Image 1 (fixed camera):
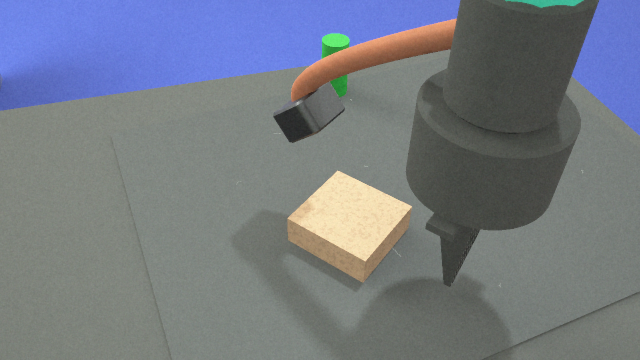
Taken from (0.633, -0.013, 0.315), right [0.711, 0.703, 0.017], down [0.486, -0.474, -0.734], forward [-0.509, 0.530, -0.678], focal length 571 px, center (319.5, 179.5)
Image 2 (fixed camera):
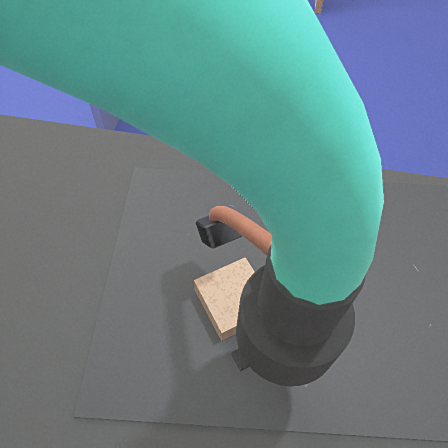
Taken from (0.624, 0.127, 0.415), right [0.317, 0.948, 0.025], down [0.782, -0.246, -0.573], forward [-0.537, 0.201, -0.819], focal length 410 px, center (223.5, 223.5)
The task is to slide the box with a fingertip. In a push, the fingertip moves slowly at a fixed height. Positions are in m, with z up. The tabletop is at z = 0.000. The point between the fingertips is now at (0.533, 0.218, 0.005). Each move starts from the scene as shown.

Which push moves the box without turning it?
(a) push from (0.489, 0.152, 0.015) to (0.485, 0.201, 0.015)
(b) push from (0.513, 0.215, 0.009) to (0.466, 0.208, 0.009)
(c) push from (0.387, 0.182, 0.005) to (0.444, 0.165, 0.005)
(b)

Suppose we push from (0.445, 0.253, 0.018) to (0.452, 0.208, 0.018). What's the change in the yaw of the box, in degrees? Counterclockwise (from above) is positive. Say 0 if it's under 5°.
0

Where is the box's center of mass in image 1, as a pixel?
(349, 223)

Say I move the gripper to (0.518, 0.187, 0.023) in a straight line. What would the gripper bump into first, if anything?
Nothing

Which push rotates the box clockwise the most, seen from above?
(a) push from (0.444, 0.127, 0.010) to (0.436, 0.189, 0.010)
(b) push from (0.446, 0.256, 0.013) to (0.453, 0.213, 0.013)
(a)

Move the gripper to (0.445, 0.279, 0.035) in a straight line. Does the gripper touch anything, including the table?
No

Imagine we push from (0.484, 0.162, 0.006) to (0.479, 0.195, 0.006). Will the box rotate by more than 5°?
Yes.

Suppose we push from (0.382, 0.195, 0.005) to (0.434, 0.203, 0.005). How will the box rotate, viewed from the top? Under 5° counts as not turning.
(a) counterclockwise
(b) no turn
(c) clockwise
b

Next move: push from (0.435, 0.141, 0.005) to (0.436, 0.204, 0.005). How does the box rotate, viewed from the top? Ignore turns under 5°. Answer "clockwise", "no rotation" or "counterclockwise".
clockwise

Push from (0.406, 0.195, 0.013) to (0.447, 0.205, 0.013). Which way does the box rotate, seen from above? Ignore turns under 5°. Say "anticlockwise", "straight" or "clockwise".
straight

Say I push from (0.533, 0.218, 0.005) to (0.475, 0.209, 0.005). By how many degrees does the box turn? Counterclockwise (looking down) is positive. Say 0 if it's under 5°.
0

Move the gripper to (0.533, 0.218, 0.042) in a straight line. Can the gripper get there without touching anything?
Yes

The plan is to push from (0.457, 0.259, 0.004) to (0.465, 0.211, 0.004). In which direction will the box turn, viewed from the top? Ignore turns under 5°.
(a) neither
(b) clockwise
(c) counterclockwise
b

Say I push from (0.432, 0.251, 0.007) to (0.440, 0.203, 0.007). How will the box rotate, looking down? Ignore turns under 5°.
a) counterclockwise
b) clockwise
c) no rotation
a
